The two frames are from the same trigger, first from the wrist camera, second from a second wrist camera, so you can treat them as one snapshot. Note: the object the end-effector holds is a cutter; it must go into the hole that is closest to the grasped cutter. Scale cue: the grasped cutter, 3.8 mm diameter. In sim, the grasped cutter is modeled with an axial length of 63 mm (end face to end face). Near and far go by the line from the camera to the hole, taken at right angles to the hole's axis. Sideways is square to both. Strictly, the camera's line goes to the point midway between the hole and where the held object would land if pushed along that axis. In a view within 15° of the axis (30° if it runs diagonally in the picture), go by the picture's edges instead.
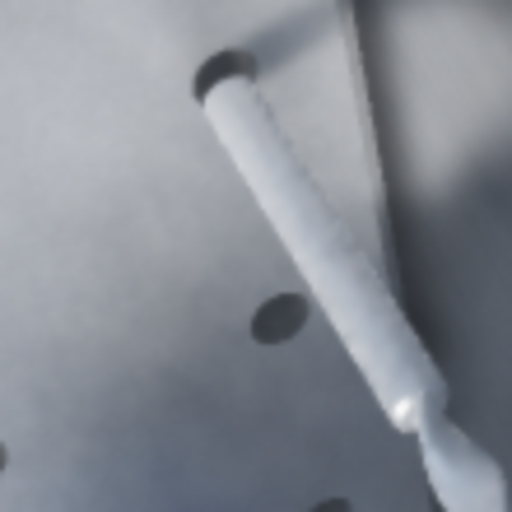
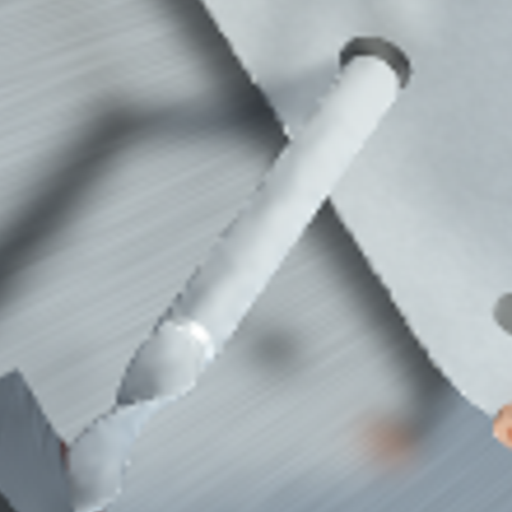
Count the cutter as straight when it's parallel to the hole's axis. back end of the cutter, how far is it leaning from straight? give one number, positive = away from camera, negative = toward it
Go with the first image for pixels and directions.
+8.7°
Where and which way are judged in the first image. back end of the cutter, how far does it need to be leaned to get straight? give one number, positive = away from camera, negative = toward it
-8.7°
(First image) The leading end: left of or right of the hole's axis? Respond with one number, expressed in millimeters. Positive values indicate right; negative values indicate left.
-0.5
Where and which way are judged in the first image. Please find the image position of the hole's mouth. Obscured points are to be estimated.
[225, 78]
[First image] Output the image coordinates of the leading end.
[227, 94]
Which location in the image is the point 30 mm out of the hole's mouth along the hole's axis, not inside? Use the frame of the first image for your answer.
[422, 359]
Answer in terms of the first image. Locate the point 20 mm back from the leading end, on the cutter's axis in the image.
[359, 306]
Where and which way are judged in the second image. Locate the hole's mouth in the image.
[375, 65]
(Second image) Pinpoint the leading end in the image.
[373, 78]
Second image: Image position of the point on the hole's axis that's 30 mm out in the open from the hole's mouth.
[214, 408]
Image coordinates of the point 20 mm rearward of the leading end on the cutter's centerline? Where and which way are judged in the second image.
[243, 259]
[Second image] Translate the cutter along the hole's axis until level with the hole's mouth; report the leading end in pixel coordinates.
[380, 62]
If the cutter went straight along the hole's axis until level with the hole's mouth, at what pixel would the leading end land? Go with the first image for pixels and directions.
[219, 82]
